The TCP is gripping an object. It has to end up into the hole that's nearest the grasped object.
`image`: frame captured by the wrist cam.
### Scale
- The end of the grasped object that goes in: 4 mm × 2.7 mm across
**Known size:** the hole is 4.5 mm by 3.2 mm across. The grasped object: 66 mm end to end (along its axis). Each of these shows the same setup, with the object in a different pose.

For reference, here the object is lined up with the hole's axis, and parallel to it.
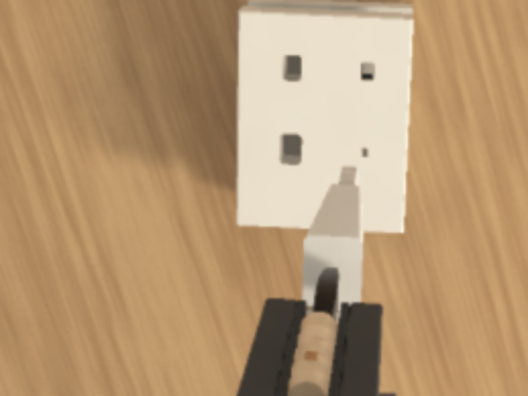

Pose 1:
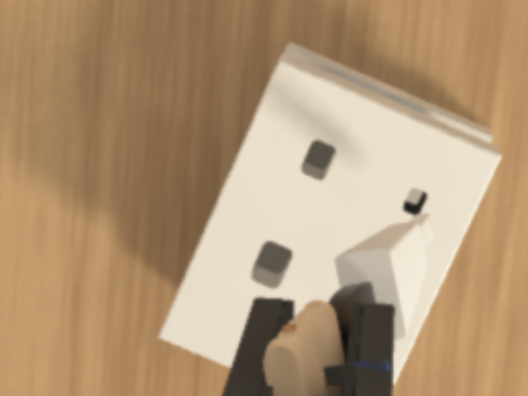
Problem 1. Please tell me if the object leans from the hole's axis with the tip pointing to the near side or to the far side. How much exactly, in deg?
far side, 7°
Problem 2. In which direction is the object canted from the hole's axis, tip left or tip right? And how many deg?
right, 13°
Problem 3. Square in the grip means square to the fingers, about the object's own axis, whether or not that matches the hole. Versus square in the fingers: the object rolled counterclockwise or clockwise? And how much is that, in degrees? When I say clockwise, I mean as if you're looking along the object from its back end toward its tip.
counterclockwise, 14°

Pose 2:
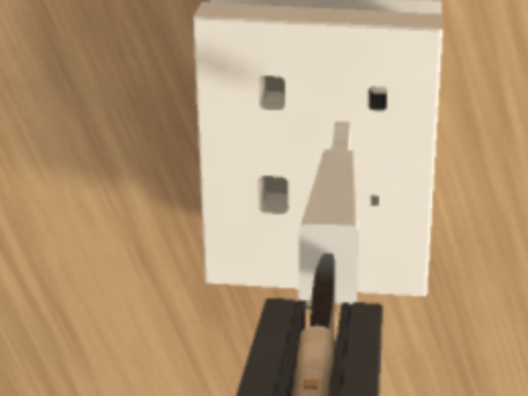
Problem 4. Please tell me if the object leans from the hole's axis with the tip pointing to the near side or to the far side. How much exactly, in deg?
far side, 2°
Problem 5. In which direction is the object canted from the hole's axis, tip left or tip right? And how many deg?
left, 2°
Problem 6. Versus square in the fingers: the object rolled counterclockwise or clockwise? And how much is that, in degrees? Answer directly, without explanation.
0°

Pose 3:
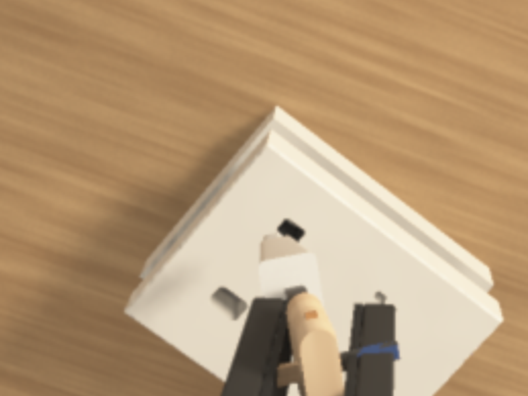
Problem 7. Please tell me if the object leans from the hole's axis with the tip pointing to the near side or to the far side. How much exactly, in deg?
far side, 17°
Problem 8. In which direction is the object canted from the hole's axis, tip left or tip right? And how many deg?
left, 6°
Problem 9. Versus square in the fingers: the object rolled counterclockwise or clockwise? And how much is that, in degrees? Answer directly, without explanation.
counterclockwise, 11°

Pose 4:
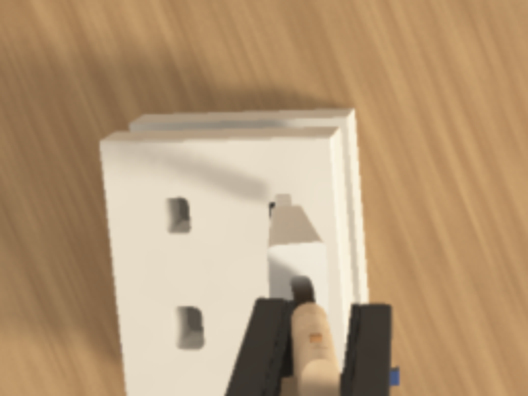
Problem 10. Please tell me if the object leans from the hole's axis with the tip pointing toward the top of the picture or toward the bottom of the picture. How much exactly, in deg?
down, 3°
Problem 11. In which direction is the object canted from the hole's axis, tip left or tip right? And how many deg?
left, 18°
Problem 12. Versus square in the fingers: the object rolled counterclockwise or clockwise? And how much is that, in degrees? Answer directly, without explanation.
counterclockwise, 4°

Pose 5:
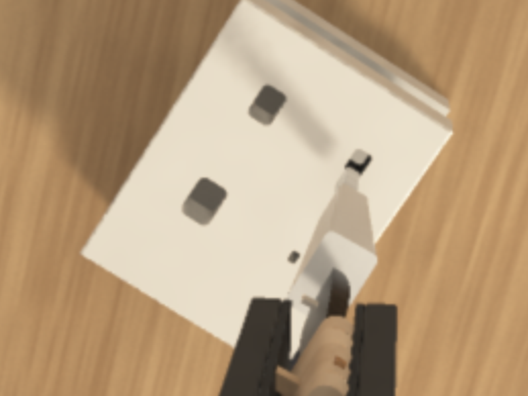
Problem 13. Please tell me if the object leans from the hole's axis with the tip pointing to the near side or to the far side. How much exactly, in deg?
0°
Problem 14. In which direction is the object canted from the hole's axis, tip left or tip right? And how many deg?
0°
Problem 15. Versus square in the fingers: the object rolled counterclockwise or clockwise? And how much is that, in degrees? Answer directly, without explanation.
clockwise, 28°
